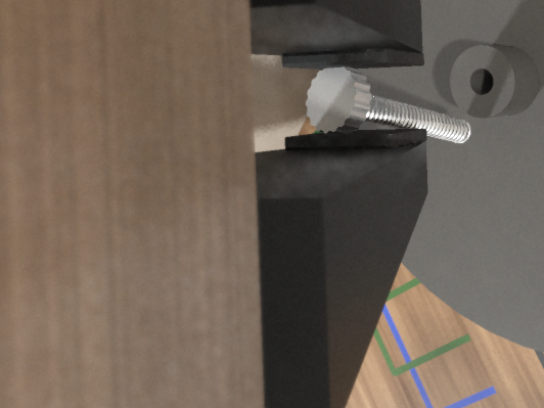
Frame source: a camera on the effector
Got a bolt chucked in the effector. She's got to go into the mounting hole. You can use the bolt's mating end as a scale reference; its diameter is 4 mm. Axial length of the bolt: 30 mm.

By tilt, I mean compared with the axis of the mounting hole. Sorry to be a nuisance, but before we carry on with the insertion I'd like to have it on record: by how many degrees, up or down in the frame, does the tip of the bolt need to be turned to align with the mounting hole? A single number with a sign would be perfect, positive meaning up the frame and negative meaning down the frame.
+13°
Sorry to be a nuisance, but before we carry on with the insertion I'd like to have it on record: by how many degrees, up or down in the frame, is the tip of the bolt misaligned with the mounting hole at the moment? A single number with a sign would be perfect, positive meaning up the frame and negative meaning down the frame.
-13°
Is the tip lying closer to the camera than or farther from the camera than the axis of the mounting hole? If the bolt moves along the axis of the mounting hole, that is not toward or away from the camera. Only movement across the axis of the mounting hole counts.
farther
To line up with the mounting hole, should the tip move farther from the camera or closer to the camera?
closer
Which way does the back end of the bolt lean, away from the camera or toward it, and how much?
Away from the camera, 8 degrees.
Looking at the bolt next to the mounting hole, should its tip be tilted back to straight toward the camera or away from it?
Its tip should be tilted back away from the camera.
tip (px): [461, 131]
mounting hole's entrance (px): [481, 81]
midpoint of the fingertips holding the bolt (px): [379, 98]
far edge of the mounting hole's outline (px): [470, 82]
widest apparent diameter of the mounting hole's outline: 26 px
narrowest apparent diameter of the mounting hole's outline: 23 px
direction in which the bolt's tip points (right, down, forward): [0.62, 0.18, 0.76]
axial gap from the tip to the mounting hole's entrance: 2.0 mm
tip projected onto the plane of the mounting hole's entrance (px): [467, 130]
